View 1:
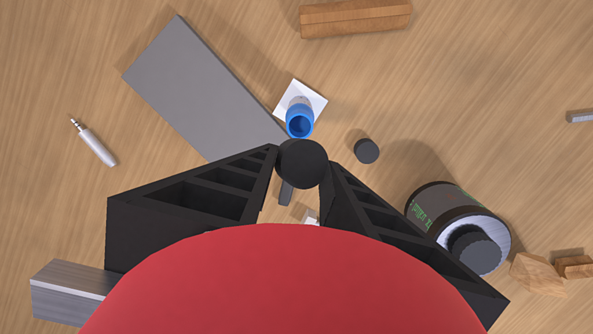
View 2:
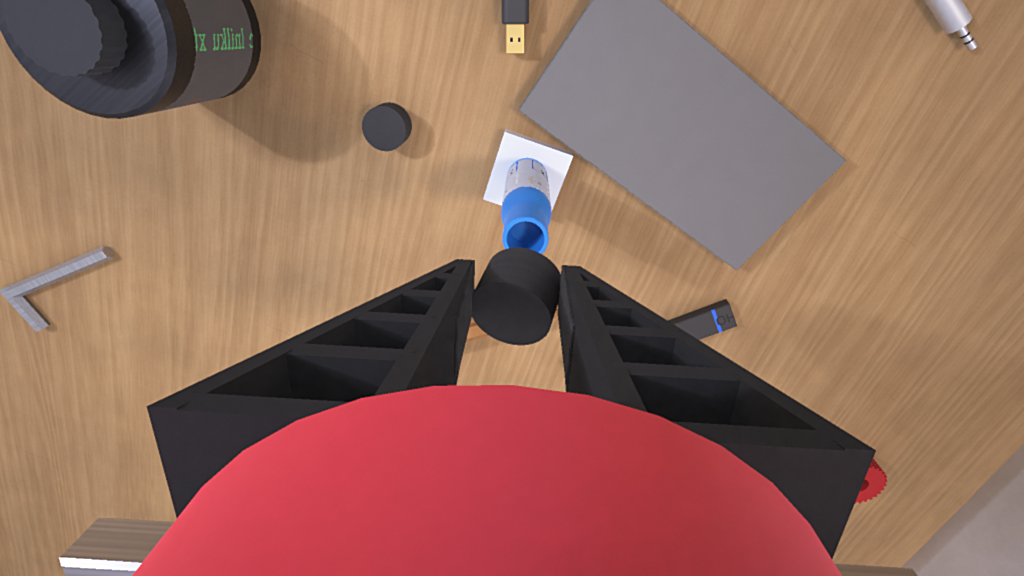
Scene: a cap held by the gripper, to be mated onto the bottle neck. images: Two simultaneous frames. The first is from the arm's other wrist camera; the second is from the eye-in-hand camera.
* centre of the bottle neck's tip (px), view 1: (299, 126)
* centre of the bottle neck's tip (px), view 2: (525, 239)
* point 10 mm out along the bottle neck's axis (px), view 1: (299, 130)

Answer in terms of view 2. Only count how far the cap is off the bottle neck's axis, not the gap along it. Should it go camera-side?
No.

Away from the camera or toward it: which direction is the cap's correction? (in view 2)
Away from the camera.
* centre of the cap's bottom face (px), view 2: (524, 279)
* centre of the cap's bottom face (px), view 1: (295, 160)
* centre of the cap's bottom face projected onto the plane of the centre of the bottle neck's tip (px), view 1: (296, 137)
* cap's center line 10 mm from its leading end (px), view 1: (302, 163)
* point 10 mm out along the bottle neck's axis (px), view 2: (525, 249)
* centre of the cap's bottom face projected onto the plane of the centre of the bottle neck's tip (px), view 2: (526, 221)

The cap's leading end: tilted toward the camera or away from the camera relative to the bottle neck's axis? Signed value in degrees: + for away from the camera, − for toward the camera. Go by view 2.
-15

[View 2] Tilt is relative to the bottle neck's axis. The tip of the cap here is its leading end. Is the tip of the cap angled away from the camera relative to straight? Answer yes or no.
no
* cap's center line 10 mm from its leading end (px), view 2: (514, 303)

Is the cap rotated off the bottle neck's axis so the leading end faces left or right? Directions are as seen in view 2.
right

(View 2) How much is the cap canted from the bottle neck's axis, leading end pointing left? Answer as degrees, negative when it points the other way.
-14
